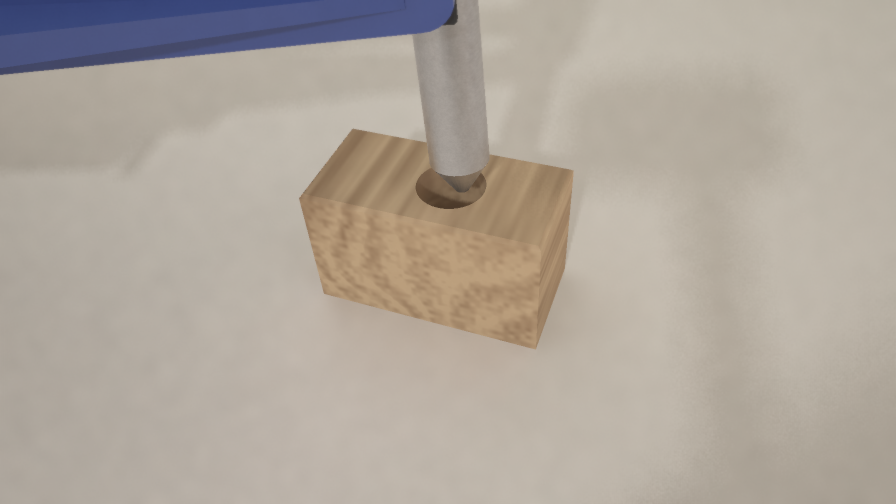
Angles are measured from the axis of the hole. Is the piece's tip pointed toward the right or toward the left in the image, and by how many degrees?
Toward the right, 3°
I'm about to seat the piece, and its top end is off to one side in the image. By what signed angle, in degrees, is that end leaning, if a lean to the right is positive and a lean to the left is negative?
-3°
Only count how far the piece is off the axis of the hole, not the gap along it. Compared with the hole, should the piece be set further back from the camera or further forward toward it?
Further back
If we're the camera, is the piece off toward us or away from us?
toward us
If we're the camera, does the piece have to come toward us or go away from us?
away from us
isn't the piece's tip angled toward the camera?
yes
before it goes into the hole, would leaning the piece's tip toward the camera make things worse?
yes
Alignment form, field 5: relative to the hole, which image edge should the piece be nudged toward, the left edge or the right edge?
Left edge
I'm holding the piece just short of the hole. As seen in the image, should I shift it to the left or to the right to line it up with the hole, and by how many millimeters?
To the left, 3 mm
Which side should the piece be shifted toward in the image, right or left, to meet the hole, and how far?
Left, 3 mm
